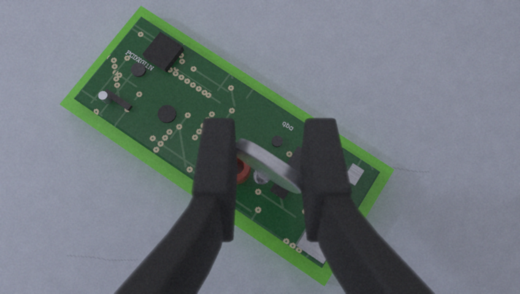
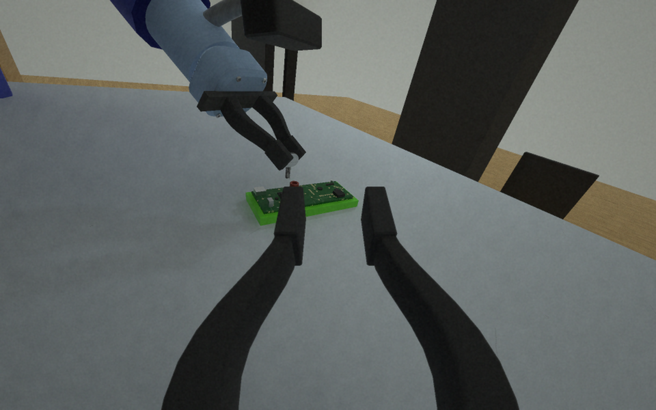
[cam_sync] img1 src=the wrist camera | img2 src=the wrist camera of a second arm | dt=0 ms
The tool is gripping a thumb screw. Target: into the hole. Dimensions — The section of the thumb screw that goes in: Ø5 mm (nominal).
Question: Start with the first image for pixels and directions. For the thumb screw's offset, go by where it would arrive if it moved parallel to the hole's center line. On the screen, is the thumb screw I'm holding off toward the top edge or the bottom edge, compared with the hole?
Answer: bottom

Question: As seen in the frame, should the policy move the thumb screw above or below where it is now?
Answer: Above

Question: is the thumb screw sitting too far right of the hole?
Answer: yes

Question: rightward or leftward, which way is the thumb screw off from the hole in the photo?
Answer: rightward

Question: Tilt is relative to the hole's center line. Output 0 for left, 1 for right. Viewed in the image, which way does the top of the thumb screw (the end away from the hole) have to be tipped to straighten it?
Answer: 0

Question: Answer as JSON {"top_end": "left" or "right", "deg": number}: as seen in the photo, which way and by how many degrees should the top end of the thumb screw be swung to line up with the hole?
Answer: {"top_end": "left", "deg": 3.0}
